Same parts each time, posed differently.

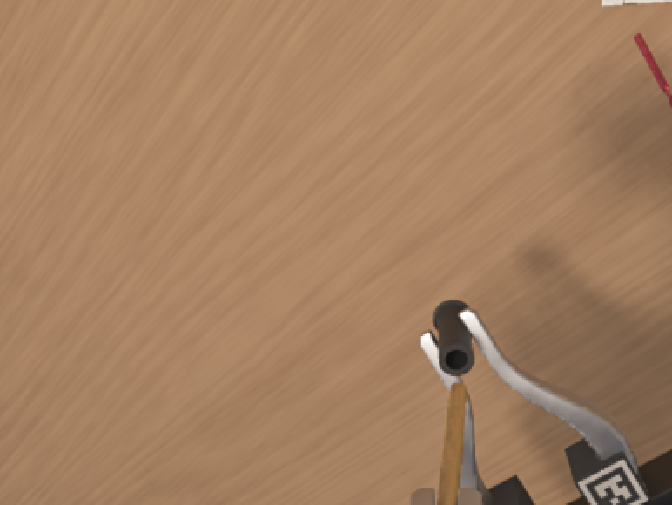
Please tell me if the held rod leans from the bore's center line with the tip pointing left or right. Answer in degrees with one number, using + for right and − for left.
6.0
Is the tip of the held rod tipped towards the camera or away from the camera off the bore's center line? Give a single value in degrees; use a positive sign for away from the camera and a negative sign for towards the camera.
-3.5
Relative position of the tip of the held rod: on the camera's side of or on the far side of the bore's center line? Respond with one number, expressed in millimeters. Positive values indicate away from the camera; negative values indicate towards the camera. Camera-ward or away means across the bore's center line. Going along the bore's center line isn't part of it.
2.7
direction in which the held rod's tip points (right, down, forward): [0.06, -0.33, 0.94]

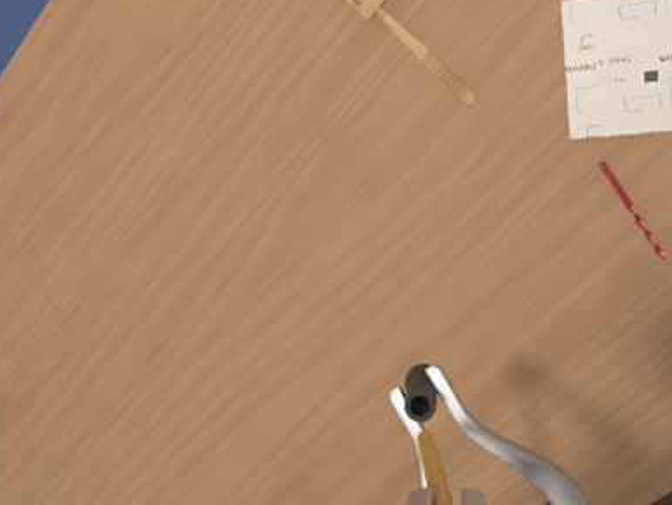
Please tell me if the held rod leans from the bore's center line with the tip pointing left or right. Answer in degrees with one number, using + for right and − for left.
-6.9
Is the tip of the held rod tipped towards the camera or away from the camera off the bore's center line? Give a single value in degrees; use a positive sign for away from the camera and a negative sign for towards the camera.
1.1
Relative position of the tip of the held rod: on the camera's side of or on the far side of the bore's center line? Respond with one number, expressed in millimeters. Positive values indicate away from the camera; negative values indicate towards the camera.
0.0
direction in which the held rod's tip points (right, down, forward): [-0.13, 0.01, 0.99]

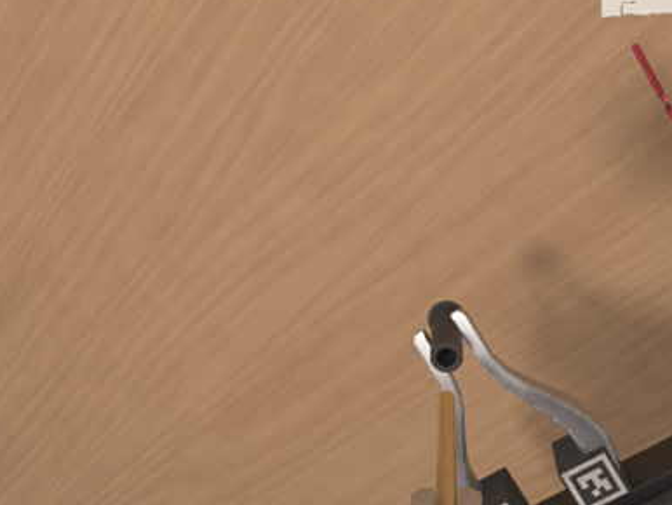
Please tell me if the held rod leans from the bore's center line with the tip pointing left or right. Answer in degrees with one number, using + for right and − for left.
0.0
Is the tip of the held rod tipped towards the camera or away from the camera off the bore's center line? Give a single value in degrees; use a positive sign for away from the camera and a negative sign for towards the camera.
0.0
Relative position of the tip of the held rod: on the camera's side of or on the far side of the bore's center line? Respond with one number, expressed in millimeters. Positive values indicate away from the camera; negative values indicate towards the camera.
0.0
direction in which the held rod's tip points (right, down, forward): [-0.01, -0.27, 0.96]

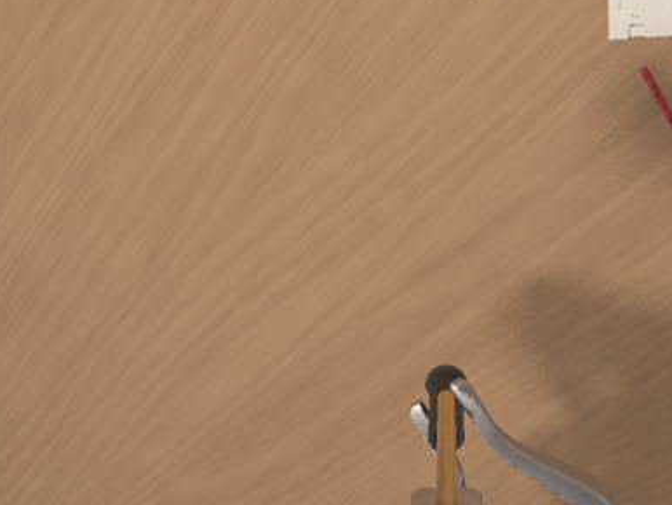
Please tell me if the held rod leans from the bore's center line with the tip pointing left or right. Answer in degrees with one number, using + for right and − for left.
0.0
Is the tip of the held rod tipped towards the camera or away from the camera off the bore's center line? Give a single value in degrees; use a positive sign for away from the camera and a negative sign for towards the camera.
0.0
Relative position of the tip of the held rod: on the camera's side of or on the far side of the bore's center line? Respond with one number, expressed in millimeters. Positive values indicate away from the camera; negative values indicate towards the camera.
-12.0
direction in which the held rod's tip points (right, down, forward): [-0.01, -0.27, 0.96]

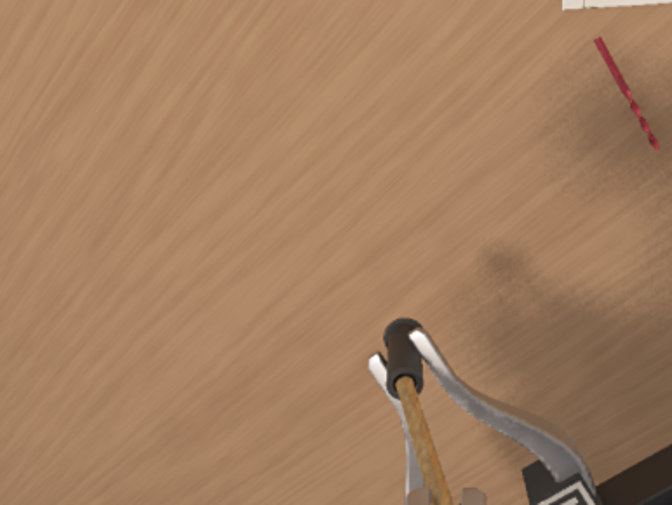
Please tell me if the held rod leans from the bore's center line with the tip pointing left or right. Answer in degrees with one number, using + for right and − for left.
-11.0
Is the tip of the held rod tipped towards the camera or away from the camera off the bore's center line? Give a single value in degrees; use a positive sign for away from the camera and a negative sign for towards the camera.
-7.2
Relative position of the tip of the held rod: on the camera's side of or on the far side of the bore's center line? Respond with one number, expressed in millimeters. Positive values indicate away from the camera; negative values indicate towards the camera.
-2.1
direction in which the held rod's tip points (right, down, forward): [-0.26, -0.38, 0.89]

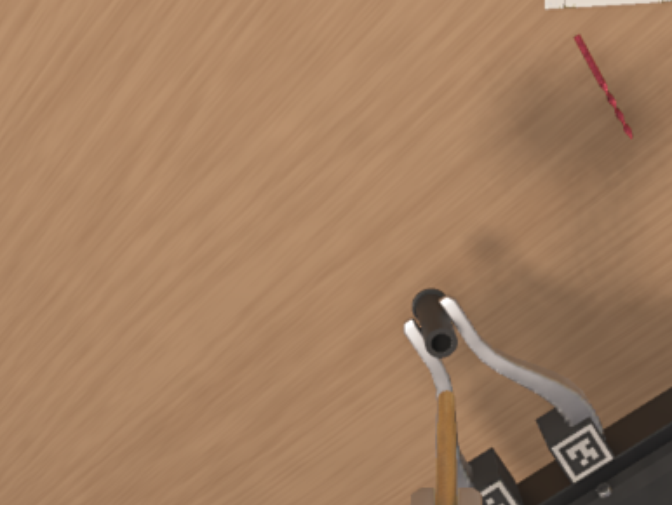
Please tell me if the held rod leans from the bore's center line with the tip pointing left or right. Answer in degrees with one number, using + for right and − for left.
8.1
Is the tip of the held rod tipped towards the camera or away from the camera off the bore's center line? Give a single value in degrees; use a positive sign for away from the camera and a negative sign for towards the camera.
2.5
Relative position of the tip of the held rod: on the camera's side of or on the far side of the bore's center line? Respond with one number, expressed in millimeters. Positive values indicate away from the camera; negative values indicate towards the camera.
2.2
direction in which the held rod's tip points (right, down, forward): [-0.01, -0.27, 0.96]

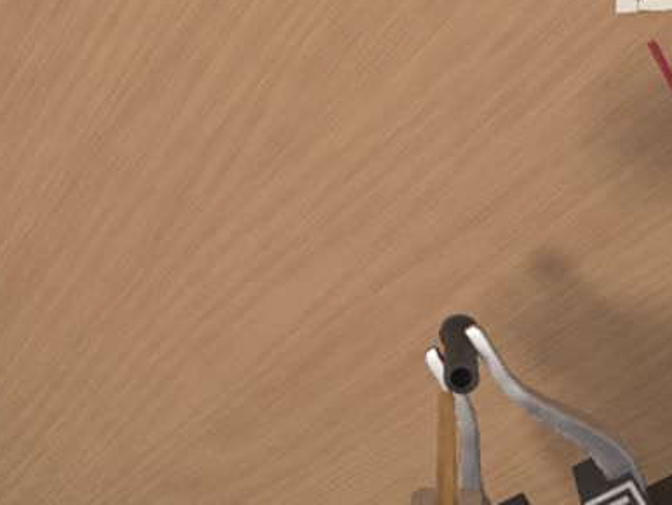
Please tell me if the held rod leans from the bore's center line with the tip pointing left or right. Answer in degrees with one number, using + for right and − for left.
0.0
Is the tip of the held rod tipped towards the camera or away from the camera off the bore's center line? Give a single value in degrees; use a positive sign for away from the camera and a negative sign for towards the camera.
0.0
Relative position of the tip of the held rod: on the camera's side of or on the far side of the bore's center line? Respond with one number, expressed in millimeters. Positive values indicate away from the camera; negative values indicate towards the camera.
1.5
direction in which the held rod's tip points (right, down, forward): [-0.01, -0.27, 0.96]

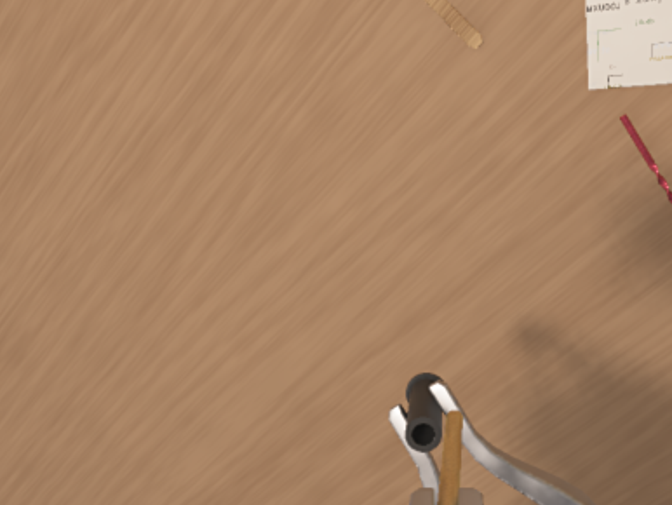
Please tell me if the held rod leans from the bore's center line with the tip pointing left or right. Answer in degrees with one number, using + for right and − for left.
2.7
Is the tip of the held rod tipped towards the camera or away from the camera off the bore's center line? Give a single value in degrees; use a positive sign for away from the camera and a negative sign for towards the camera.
0.0
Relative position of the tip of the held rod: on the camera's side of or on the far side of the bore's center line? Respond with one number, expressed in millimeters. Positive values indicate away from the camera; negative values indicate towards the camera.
-5.8
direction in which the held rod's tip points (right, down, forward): [0.04, -0.13, 0.99]
